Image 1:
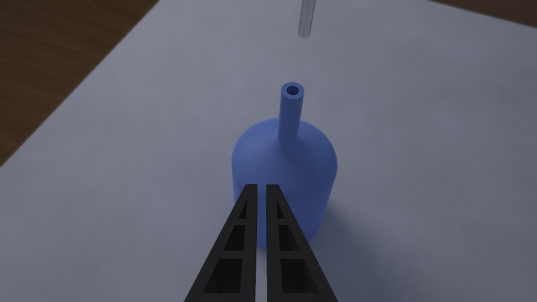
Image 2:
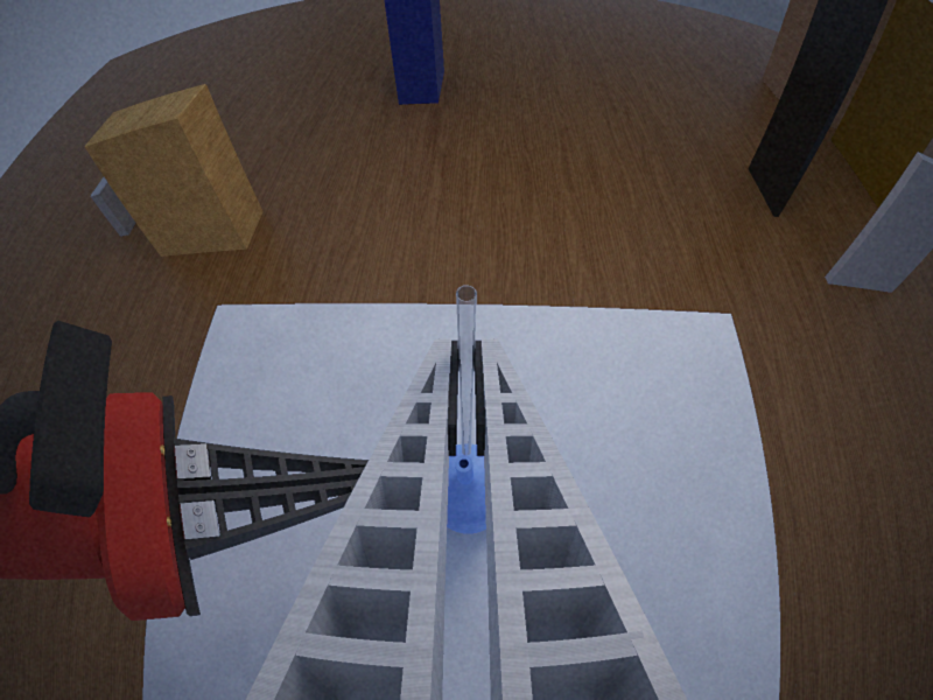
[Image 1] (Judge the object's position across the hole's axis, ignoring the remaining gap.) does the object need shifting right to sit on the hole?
no

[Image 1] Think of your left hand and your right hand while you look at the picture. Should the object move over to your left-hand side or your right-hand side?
It should move over to the left-hand side.

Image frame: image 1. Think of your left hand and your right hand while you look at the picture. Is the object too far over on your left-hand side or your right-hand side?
It's too far over on the right-hand side.

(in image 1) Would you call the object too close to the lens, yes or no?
No
